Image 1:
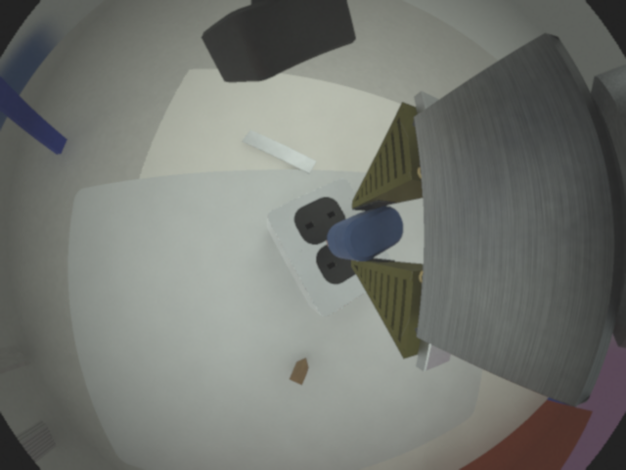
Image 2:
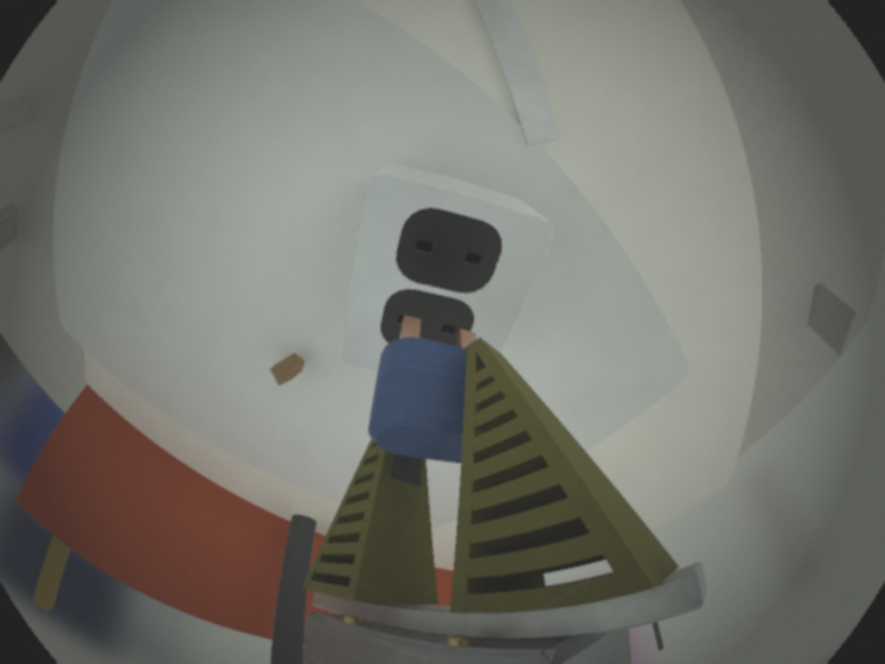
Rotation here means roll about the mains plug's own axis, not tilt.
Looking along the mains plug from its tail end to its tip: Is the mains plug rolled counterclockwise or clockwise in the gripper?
Counterclockwise

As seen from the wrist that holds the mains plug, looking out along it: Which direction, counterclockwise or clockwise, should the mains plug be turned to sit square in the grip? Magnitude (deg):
26° clockwise

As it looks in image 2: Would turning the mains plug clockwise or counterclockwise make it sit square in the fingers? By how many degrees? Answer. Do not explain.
26° clockwise

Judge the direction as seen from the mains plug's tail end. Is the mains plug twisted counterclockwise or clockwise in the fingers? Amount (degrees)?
26° counterclockwise
